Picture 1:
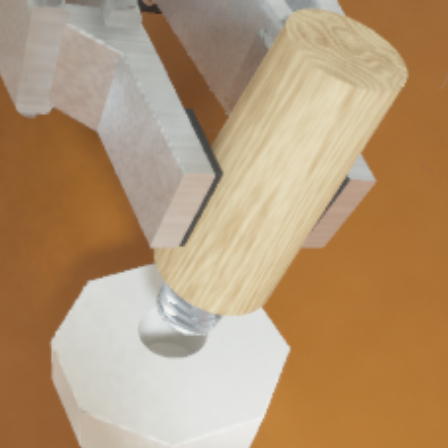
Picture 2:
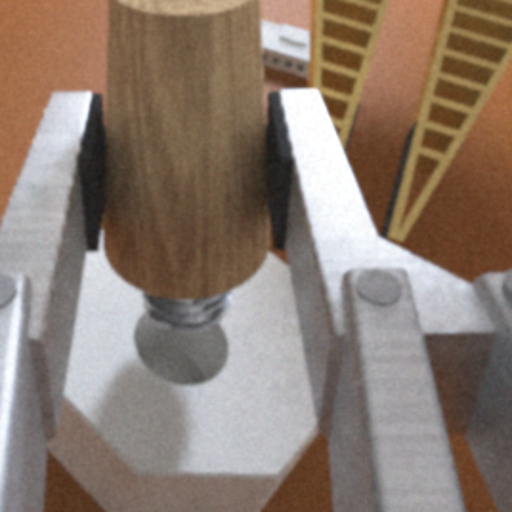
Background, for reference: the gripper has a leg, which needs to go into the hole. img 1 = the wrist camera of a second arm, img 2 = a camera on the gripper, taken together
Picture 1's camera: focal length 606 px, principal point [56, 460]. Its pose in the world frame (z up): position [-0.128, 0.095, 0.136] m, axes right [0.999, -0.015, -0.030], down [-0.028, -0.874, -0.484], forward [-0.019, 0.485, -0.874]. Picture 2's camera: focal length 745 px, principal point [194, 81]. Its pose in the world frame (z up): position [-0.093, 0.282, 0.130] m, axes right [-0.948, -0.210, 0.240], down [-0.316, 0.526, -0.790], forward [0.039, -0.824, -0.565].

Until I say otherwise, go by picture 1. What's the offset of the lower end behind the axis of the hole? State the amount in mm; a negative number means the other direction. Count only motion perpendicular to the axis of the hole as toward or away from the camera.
-1
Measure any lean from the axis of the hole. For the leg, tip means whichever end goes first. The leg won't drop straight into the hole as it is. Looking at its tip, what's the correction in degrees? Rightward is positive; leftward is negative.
+15°
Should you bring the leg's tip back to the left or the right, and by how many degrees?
The right, 15°
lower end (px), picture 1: [185, 310]
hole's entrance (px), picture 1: [172, 330]
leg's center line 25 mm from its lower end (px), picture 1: [236, 228]
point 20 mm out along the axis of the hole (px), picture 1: [185, 270]
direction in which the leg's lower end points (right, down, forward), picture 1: [-0.22, 0.45, 0.87]
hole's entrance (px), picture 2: [181, 341]
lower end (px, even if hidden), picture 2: [186, 299]
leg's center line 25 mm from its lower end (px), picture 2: [186, 188]
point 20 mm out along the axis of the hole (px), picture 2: [209, 269]
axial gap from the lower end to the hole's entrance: 9 mm
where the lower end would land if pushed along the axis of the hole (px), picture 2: [175, 330]
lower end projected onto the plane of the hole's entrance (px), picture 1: [180, 336]
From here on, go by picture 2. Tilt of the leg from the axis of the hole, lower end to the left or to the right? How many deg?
15° right
